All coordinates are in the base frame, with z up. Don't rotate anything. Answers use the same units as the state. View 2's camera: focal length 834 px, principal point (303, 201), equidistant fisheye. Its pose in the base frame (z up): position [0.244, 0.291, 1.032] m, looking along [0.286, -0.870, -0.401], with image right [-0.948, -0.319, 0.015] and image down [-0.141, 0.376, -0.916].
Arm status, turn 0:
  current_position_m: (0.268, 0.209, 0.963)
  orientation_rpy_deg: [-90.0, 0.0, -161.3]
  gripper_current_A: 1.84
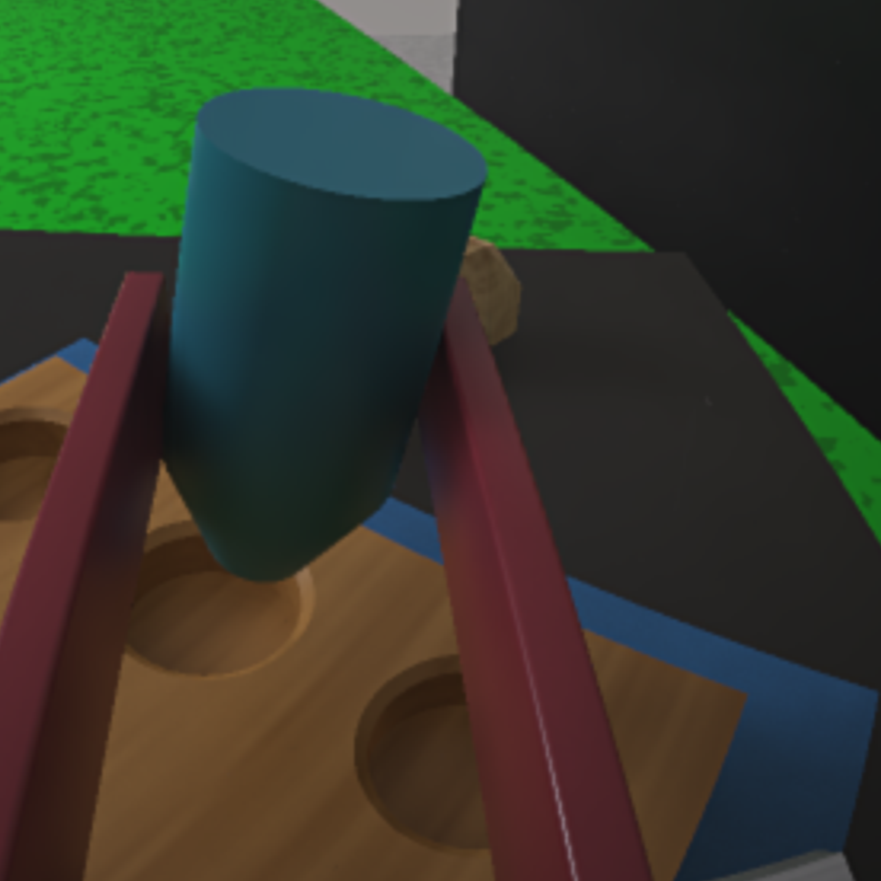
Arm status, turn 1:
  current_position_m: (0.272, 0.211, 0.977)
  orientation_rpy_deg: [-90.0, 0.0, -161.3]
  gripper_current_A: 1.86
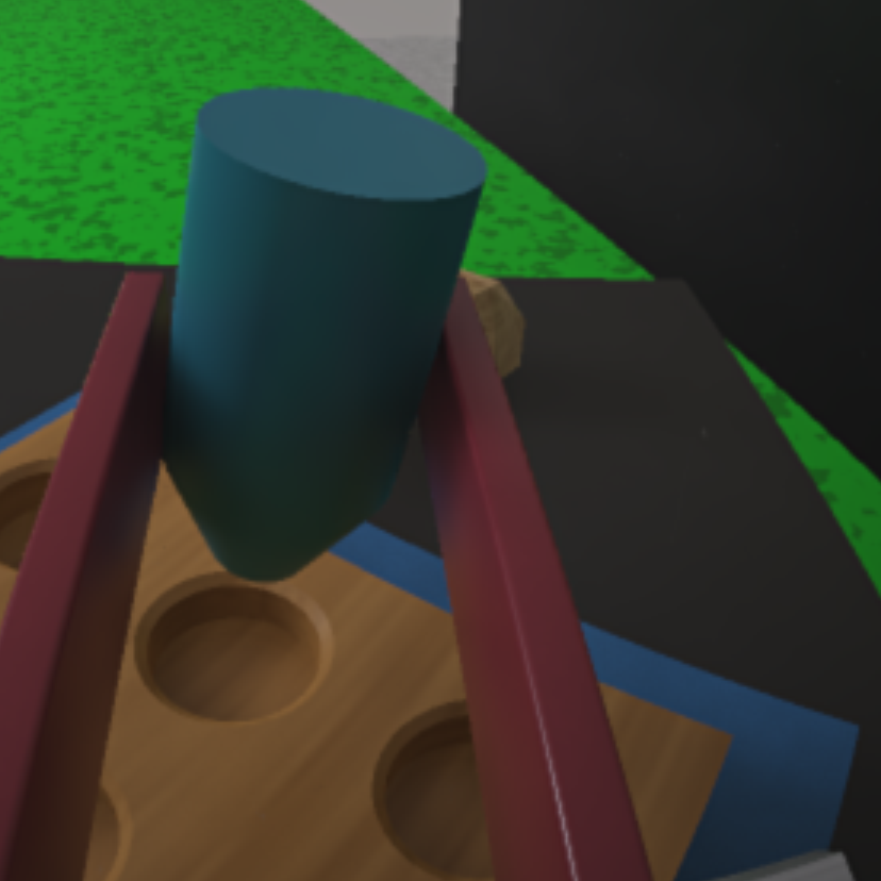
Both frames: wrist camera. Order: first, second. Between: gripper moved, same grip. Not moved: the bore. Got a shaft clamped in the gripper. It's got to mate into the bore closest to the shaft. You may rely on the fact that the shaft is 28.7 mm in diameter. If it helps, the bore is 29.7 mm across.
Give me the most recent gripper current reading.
1.86 A
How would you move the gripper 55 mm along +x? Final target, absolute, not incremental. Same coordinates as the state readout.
(0.327, 0.211, 0.977)
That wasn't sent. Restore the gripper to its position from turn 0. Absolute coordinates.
(0.268, 0.209, 0.963)
